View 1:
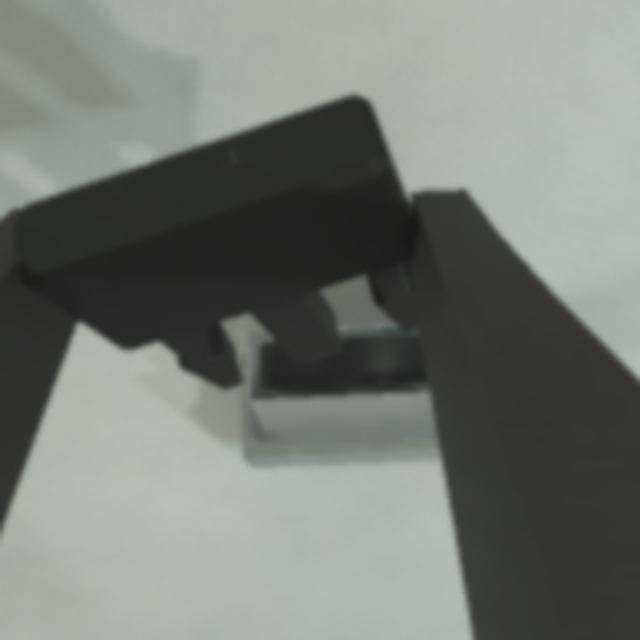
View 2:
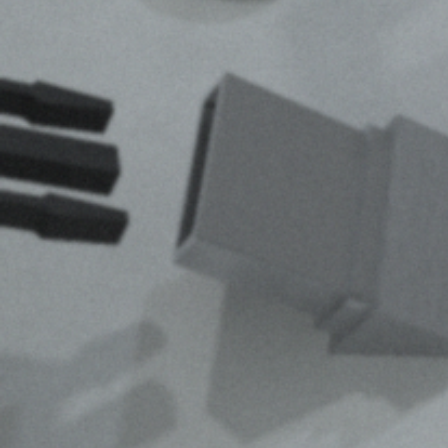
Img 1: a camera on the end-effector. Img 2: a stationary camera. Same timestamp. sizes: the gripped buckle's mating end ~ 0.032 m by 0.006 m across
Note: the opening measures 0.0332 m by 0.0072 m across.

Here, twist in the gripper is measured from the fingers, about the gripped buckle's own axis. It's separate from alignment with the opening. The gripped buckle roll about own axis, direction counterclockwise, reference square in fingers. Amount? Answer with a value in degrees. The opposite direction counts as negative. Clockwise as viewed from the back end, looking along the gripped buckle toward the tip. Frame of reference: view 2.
12
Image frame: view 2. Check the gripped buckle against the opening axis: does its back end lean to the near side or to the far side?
near side
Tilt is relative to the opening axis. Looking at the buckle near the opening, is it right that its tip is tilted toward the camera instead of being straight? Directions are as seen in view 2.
No
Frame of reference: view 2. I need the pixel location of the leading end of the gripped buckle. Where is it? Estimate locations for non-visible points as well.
(115, 171)
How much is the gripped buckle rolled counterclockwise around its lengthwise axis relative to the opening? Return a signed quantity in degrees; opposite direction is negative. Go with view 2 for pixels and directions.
13
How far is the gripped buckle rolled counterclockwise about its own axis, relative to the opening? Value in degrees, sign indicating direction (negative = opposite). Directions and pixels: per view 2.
13
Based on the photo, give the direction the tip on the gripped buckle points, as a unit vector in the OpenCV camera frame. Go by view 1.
[0.21, 0.43, 0.88]
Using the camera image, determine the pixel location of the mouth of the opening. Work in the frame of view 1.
(371, 360)
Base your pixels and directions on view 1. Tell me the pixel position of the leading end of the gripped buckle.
(317, 338)
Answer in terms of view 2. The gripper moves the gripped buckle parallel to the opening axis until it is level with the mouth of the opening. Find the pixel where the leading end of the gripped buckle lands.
(190, 201)
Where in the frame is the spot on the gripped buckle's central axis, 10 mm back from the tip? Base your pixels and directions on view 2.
(53, 160)
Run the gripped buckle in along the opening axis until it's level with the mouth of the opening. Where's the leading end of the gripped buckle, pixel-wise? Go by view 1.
(320, 359)
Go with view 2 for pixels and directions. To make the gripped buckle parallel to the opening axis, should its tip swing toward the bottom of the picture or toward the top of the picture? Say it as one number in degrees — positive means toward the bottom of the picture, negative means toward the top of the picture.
11
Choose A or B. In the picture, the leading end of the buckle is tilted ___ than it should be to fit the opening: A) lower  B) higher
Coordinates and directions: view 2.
B
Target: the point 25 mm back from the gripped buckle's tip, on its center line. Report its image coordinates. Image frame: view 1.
(267, 278)
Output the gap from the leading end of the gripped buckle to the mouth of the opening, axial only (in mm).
13
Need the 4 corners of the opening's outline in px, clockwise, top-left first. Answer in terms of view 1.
(258, 341), (482, 331), (487, 380), (258, 390)
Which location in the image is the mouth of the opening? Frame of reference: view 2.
(198, 164)
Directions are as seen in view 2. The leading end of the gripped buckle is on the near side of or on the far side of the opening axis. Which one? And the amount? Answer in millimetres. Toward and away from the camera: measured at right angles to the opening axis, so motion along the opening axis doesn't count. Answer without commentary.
4 mm to the near side
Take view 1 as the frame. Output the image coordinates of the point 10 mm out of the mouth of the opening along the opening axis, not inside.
(373, 345)
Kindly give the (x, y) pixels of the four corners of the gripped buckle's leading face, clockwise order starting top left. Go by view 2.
(112, 99), (129, 223), (117, 247), (101, 123)
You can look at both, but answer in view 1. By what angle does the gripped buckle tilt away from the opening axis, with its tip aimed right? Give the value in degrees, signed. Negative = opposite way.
11
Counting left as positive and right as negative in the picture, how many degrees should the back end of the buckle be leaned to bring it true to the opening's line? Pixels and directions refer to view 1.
-11°
